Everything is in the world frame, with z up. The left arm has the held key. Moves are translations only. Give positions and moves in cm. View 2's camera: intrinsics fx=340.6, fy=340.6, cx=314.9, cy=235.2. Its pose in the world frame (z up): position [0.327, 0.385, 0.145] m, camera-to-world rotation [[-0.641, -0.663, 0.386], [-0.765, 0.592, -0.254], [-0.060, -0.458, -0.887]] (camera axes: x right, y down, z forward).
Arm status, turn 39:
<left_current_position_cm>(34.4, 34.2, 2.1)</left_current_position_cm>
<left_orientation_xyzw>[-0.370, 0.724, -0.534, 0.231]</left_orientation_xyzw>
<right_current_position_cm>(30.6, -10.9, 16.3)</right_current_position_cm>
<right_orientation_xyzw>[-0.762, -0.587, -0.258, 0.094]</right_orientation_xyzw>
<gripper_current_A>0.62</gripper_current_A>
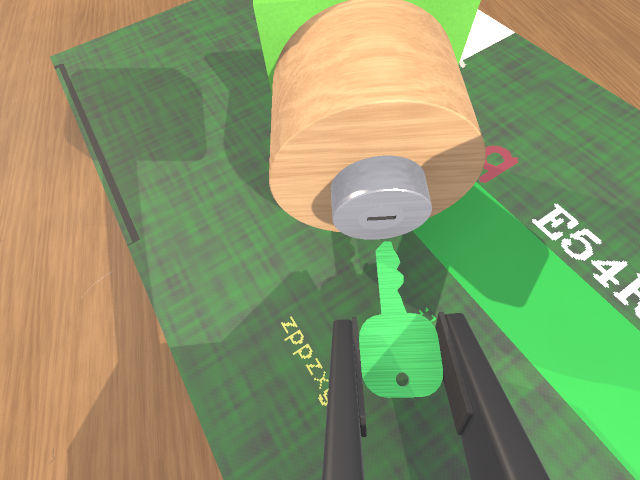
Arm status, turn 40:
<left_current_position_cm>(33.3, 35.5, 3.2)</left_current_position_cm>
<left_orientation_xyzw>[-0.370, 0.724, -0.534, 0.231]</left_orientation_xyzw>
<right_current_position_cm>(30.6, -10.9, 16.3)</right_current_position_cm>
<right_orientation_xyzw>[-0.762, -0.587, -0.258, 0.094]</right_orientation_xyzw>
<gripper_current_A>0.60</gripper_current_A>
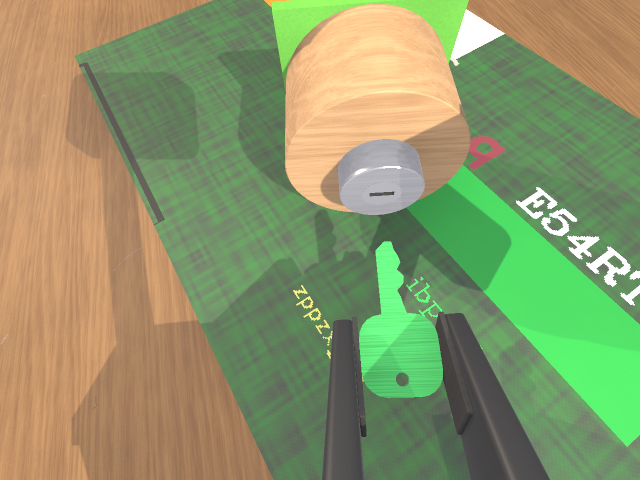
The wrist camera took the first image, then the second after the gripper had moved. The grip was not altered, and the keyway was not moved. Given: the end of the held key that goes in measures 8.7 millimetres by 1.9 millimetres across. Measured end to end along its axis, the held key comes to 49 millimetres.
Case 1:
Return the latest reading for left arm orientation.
[-0.370, 0.724, -0.534, 0.231]
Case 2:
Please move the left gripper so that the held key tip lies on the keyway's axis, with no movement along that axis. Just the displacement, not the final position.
(0.0, 0.0, 0.3)
